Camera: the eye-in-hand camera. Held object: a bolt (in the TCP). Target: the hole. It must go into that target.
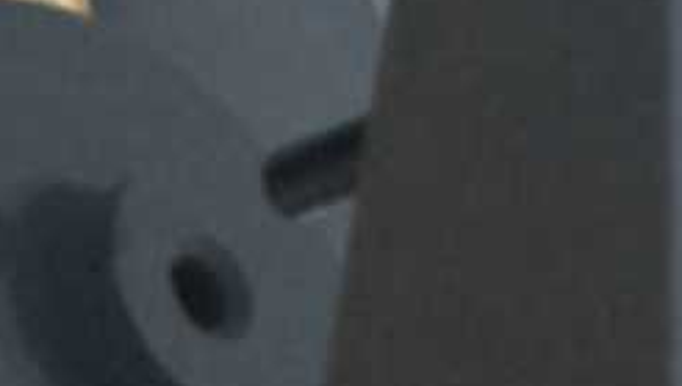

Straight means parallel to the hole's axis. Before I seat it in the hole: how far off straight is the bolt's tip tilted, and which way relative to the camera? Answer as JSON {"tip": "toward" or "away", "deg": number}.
{"tip": "away", "deg": 10}
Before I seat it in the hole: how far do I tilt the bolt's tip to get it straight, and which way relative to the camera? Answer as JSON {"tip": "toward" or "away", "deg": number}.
{"tip": "toward", "deg": 10}
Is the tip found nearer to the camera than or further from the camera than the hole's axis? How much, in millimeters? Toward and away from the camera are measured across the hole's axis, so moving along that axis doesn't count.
Nearer, 1 mm
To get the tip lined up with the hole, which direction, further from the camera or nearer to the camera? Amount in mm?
Further, 1 mm
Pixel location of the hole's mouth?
x=211, y=287
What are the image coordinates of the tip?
x=288, y=185
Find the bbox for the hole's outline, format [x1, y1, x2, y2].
[181, 248, 241, 327]
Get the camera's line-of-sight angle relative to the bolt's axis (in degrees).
47°
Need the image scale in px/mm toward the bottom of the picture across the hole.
19.3
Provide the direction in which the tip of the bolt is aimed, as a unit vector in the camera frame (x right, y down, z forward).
[-0.79, 0.30, 0.54]
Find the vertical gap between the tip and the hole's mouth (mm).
8 mm
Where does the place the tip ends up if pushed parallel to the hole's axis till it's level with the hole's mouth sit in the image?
x=177, y=243
